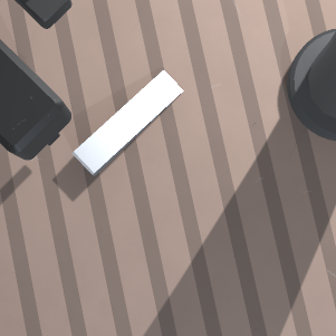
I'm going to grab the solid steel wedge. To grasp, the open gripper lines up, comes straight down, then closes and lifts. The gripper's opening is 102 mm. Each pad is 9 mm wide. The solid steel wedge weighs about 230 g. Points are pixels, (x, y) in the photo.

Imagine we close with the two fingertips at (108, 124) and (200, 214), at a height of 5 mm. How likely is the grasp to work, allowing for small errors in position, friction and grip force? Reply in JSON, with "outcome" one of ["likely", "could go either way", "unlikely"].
{"outcome": "could go either way"}
